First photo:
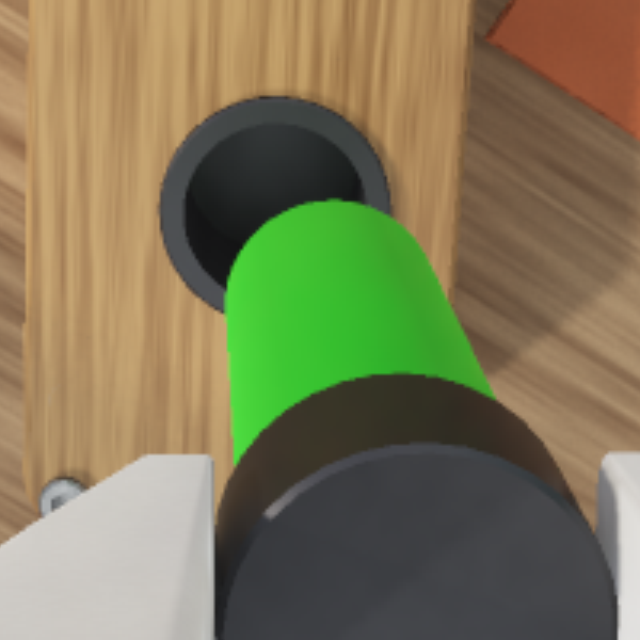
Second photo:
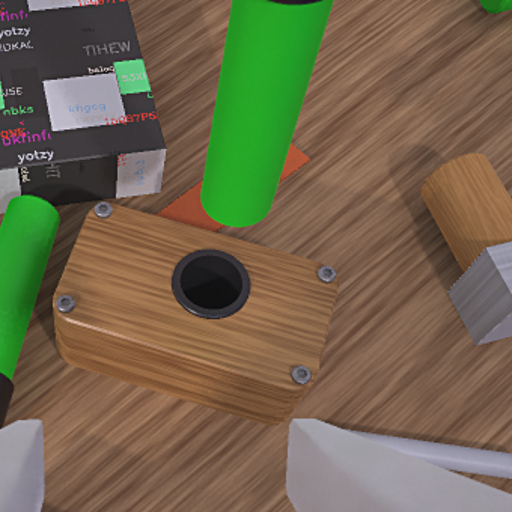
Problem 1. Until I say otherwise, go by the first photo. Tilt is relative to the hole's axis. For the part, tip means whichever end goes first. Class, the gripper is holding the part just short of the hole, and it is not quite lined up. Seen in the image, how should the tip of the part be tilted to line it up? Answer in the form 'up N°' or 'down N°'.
up 2°
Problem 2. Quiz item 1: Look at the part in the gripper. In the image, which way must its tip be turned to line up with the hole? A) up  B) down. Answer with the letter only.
A
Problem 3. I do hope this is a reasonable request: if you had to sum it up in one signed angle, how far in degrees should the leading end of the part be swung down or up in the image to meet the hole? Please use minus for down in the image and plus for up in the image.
+2°
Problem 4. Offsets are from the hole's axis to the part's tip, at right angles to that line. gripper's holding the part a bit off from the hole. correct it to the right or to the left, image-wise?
to the left
